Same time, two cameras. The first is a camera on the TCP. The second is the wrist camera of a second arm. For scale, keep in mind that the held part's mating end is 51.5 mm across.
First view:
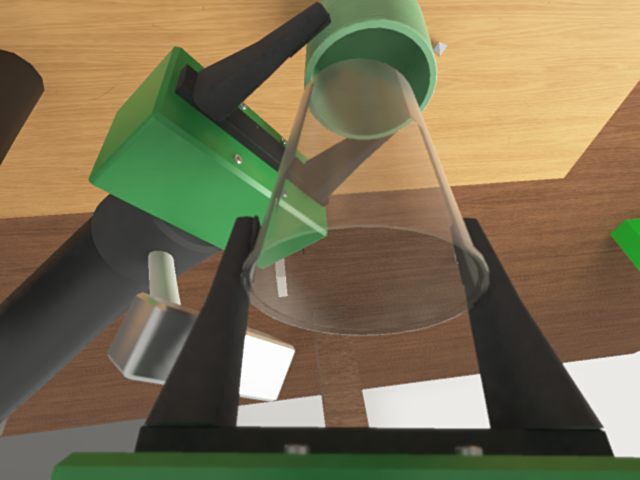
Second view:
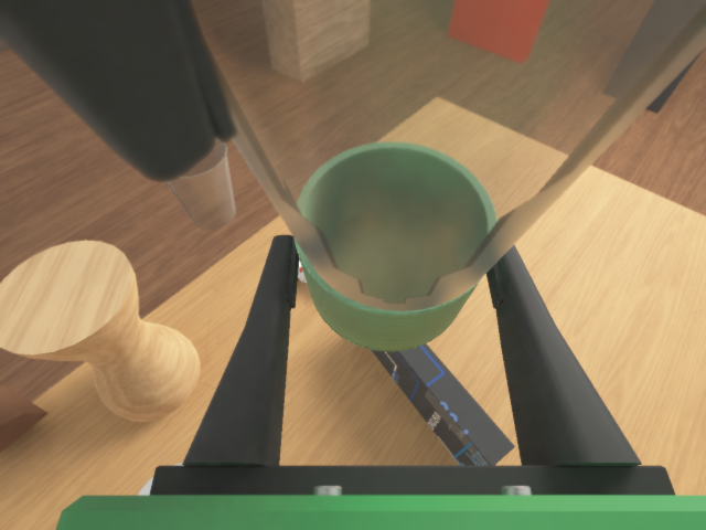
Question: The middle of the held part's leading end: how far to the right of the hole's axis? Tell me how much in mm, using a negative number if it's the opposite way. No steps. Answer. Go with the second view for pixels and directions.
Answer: 1.1
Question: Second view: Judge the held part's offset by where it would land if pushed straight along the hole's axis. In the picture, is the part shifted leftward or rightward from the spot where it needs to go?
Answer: It's shifted rightward.
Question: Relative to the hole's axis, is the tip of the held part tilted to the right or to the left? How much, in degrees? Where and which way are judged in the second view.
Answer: right, 2°
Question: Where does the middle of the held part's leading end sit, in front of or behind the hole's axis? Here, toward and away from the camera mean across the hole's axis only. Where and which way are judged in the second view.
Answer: in front
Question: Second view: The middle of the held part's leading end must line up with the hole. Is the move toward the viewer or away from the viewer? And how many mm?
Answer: away, 7.5 mm
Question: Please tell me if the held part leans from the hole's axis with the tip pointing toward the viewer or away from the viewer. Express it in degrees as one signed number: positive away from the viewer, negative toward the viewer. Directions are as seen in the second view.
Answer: 1
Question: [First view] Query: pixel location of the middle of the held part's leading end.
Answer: [356, 114]
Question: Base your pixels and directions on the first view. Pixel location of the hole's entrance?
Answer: [369, 89]
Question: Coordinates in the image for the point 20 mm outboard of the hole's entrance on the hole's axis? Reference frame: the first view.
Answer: [372, 117]
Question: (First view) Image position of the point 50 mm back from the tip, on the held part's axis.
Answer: [358, 199]
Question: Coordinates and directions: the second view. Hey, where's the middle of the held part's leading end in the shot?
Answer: [398, 215]
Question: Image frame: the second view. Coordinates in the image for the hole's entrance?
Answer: [394, 217]
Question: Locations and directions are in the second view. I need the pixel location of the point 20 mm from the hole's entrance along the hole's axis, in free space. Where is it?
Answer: [400, 172]
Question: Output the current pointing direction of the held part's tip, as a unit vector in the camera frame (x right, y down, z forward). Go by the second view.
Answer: [0.05, 0.44, 0.90]
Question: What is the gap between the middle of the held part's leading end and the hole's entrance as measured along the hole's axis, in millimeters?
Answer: 12.2 mm
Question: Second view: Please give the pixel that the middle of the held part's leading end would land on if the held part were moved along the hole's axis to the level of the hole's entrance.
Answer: [395, 240]
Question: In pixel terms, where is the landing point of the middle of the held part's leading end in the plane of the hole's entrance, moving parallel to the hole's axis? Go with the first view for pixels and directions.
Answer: [355, 97]
